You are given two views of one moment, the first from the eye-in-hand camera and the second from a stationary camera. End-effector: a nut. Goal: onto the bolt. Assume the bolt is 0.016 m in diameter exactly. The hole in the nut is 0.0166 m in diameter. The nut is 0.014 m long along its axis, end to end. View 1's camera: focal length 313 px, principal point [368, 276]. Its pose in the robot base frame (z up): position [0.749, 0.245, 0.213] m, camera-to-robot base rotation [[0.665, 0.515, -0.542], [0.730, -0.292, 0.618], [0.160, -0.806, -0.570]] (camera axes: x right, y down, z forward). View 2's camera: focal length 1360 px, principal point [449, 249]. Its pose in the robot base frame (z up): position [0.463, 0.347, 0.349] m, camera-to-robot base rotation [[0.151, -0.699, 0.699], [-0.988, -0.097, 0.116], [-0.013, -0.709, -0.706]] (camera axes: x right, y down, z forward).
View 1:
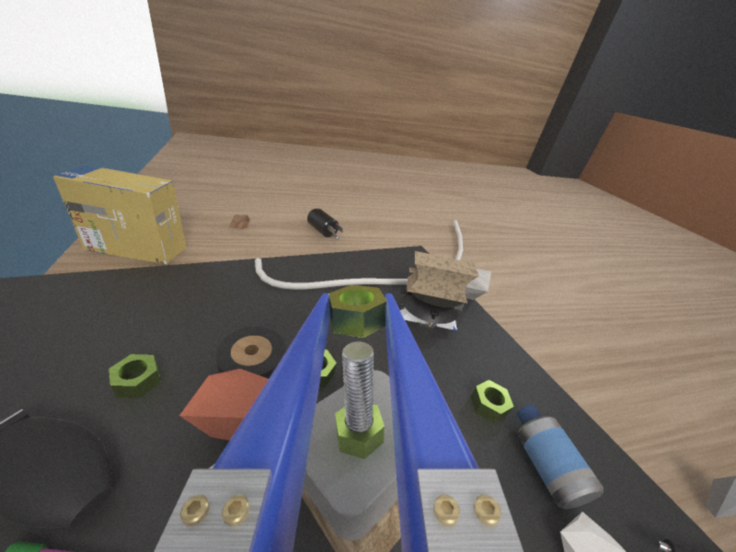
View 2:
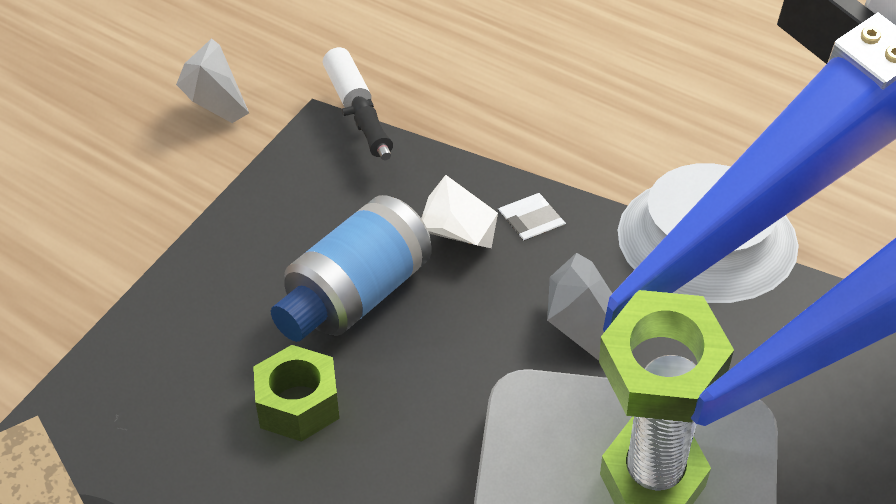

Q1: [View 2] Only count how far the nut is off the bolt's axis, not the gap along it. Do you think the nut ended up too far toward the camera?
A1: Yes
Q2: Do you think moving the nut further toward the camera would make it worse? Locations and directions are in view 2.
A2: Yes
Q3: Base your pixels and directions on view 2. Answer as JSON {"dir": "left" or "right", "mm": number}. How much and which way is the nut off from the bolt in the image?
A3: {"dir": "left", "mm": 3.0}
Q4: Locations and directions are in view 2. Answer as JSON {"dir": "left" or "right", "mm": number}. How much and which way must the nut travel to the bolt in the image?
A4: {"dir": "right", "mm": 3.0}
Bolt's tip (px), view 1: [358, 350]
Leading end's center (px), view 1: [357, 321]
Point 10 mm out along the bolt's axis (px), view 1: [357, 334]
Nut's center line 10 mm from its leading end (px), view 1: [357, 303]
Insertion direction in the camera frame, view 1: [0.00, 0.90, 0.43]
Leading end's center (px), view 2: [662, 368]
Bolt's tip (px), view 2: [672, 382]
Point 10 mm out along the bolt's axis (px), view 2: [676, 363]
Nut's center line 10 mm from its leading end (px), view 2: [665, 350]
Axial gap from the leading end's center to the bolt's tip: 13.9 mm
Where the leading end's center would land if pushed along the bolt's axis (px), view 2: [657, 394]
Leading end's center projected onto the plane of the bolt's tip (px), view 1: [358, 344]
